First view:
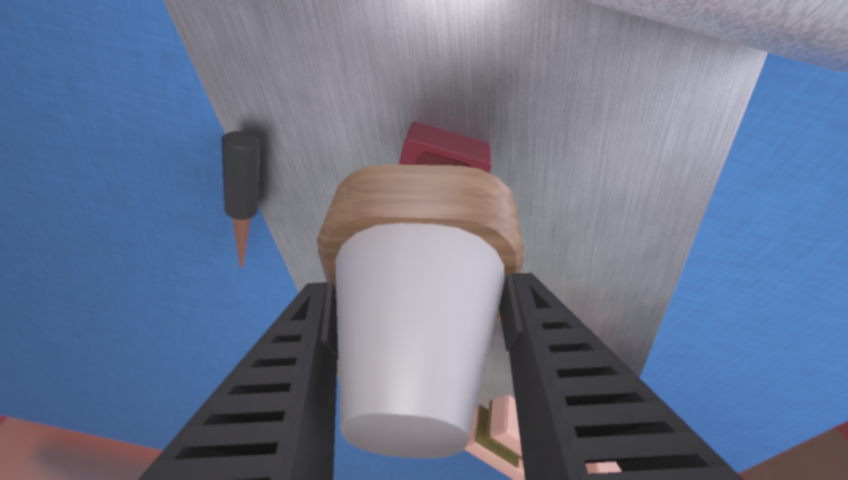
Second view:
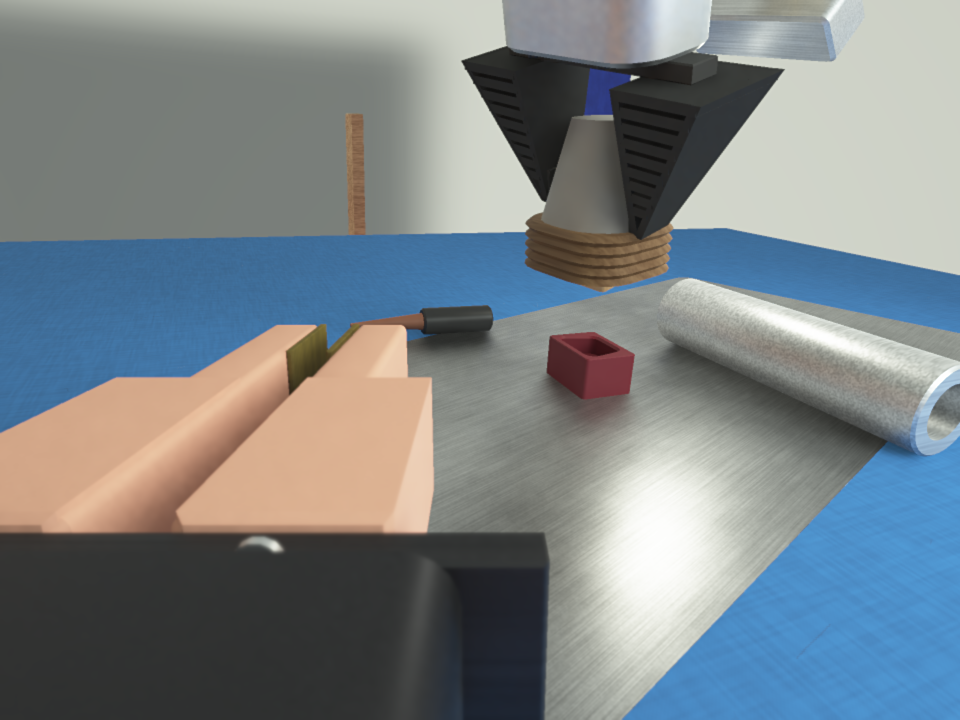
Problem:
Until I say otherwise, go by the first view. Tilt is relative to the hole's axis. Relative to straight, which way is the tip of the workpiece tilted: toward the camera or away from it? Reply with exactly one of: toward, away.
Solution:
toward
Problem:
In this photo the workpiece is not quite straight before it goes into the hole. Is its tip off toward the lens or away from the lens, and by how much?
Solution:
Toward the lens, 6°
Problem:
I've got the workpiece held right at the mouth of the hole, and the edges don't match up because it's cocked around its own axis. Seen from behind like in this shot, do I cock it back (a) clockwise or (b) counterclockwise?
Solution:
a
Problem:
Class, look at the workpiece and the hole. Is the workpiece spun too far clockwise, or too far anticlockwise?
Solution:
anticlockwise
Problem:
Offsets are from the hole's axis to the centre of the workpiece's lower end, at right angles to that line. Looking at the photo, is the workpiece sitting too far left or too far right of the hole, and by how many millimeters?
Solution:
Too far left, 3 mm
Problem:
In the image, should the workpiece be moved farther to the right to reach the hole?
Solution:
Yes
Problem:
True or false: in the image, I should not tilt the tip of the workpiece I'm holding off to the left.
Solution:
True
